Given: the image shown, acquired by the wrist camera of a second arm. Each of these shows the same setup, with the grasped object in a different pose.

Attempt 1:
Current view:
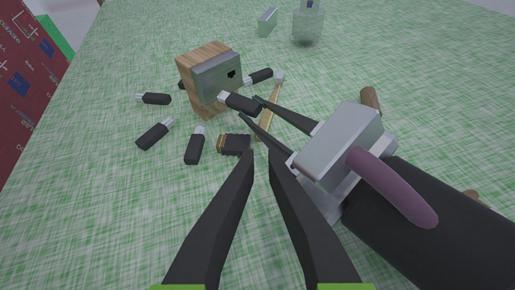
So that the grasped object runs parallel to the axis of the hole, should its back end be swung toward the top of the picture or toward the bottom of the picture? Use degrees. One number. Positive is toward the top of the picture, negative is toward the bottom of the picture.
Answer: -11

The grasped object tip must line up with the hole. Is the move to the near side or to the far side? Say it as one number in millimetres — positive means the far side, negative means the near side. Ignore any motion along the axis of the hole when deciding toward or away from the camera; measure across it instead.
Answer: 8.7

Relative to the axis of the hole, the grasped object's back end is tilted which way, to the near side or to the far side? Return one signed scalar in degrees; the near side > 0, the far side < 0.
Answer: -8

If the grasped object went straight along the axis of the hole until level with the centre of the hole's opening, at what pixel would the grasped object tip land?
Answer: (214,91)

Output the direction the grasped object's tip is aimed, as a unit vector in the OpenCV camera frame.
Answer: [-0.82, -0.40, 0.41]

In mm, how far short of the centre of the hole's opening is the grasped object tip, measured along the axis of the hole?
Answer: 12.1 mm

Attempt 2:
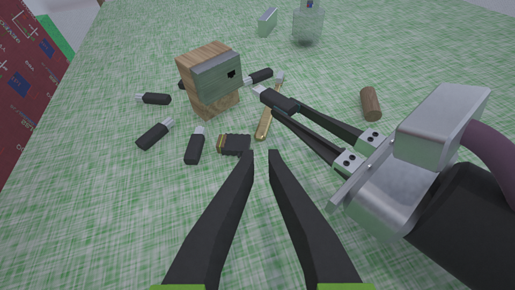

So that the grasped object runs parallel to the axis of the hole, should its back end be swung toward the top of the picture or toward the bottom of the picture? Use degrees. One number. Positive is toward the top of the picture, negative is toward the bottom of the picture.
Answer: 0

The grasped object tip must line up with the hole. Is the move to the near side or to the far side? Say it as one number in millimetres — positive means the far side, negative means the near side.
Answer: -0.1

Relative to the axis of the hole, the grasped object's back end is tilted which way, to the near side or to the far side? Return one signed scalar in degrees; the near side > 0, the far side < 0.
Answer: 0

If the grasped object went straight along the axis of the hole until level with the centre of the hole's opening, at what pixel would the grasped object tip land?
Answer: (231,73)

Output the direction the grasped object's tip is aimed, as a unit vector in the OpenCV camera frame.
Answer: [-0.67, -0.54, 0.51]

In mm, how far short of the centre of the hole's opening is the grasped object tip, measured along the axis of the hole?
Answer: 45.4 mm

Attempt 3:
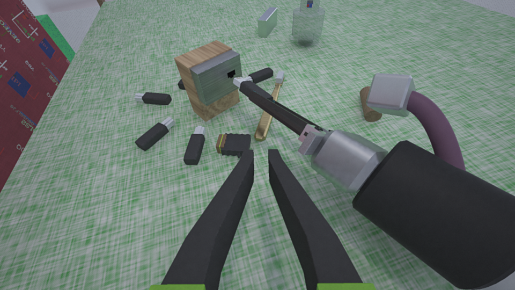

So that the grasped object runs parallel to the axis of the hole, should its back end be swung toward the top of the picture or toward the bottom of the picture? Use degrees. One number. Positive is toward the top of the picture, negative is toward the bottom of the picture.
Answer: 3

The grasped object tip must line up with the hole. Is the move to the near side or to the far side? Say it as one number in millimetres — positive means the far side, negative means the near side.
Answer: -3.2

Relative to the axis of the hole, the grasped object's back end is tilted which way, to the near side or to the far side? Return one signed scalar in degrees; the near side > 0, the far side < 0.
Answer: -3

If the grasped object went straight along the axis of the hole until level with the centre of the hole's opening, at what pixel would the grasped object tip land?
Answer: (231,76)

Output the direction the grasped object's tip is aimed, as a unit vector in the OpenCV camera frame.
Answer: [-0.67, -0.59, 0.45]

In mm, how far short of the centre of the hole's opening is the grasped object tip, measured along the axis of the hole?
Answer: 10.1 mm

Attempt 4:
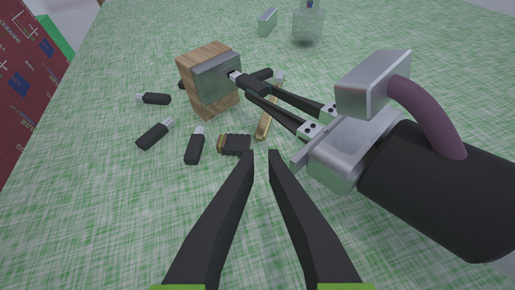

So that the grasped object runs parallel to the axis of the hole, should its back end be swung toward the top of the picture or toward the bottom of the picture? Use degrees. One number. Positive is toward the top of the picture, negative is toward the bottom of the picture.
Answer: 0

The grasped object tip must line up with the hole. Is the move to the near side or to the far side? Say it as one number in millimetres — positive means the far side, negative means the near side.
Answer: -0.1

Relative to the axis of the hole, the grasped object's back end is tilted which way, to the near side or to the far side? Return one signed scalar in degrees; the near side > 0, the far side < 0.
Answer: 1

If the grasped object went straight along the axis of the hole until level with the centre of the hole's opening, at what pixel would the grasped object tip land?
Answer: (231,73)

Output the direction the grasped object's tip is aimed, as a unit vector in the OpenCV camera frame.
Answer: [-0.66, -0.53, 0.52]

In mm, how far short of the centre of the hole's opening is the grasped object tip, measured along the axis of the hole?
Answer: 3.5 mm

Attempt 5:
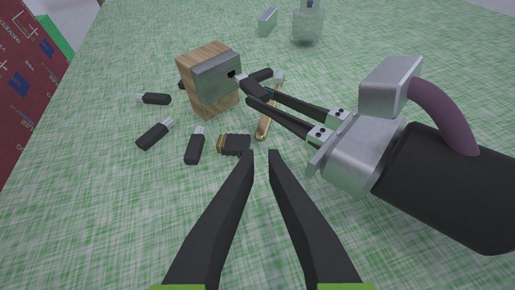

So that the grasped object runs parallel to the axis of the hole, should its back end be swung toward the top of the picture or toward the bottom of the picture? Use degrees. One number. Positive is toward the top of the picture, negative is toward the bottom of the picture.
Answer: 7

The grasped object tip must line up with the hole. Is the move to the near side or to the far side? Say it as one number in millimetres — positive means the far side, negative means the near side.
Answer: -3.2

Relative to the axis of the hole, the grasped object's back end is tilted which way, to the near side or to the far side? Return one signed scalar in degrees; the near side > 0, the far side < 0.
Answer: 7

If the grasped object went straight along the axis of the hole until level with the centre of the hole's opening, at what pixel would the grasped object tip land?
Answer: (233,73)

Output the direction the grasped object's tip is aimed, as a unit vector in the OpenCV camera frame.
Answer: [-0.53, -0.63, 0.57]

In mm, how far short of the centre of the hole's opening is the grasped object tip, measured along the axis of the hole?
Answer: 11.1 mm

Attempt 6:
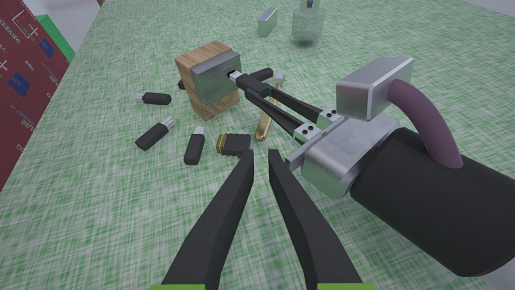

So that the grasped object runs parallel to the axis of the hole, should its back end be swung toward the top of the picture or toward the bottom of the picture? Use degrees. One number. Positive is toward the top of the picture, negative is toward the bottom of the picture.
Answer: 0

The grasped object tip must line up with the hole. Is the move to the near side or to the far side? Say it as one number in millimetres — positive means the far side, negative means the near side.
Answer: 0.1

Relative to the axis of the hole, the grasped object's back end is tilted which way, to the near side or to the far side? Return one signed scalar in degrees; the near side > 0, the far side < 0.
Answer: 0

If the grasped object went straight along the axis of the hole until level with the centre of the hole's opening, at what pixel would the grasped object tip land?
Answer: (231,73)

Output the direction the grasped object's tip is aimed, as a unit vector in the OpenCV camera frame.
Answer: [-0.67, -0.54, 0.51]

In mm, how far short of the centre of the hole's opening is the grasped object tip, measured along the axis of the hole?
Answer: 4.1 mm

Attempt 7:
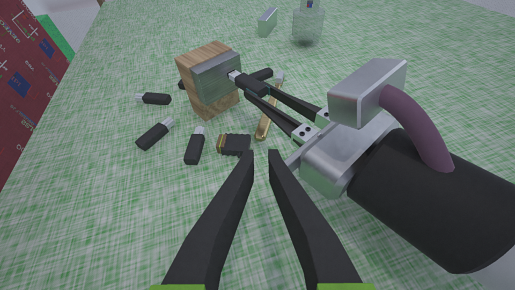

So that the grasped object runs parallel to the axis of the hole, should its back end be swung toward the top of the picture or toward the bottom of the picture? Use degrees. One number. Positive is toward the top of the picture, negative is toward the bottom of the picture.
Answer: 0

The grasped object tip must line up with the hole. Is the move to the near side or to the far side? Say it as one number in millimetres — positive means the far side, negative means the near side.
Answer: 0.0

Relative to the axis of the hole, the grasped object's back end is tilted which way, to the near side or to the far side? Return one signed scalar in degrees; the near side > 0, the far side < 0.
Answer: 0

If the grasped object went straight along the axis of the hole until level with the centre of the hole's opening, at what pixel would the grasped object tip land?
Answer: (231,73)

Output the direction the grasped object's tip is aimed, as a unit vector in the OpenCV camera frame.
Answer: [-0.67, -0.54, 0.51]

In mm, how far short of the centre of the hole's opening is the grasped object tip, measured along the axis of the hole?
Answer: 1.7 mm
